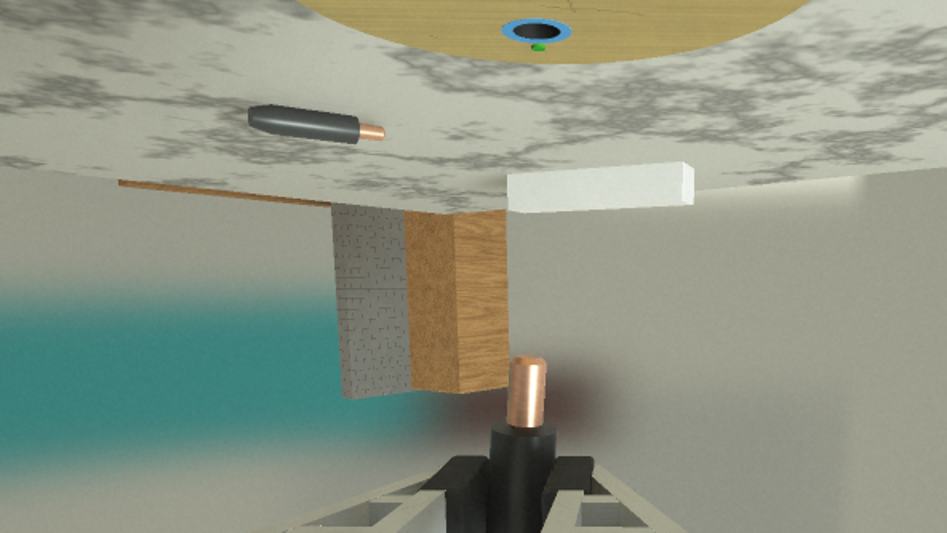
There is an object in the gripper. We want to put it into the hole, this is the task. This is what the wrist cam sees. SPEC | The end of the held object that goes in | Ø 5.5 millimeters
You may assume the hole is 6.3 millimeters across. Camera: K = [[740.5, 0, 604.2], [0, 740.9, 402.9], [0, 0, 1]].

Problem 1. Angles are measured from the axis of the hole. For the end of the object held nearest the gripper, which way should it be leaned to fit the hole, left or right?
right
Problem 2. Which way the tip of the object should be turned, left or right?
It should be turned to the left.
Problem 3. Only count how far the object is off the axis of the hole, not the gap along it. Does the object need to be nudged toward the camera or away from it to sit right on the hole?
Toward it
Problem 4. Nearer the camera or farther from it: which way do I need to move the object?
Nearer the camera.
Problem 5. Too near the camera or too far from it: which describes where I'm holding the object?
Too far from it.
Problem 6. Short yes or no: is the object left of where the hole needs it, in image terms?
Yes
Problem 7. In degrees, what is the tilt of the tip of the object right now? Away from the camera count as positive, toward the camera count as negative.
-5°
